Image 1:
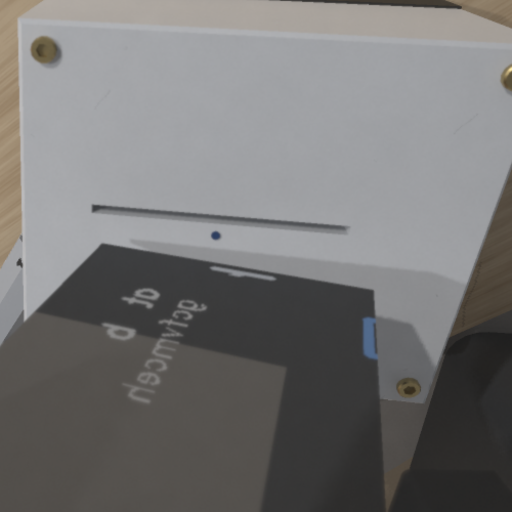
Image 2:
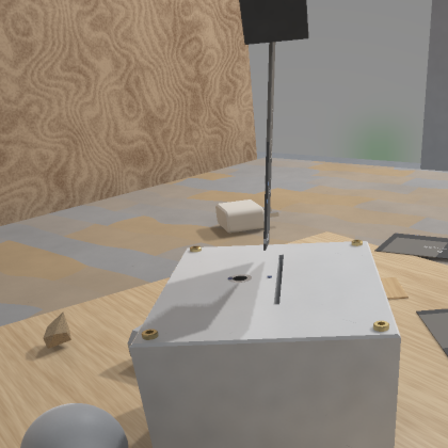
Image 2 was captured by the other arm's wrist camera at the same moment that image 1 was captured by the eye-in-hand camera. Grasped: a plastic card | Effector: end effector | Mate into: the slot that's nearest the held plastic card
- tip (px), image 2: (266, 246)

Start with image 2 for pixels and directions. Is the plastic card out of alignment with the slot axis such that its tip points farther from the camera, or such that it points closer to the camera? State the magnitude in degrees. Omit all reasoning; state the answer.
closer, 14 deg

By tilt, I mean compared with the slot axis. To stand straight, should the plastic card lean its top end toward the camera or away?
toward
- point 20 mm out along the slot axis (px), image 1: (222, 265)
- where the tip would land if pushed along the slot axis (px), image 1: (224, 236)
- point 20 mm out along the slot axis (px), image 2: (275, 226)

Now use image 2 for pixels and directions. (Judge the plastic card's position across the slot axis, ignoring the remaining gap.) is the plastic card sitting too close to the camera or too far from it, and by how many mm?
too close to the camera, 1.6 mm
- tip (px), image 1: (228, 266)
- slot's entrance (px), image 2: (279, 276)
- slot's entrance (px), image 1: (217, 219)
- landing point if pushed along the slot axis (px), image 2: (269, 279)

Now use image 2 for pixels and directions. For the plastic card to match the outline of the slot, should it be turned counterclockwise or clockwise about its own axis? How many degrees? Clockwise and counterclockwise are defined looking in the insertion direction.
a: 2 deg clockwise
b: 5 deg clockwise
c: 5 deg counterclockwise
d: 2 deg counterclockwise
a

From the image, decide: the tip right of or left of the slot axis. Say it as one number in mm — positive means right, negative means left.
-4.1

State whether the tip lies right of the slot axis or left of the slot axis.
left
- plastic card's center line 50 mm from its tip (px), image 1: (161, 411)
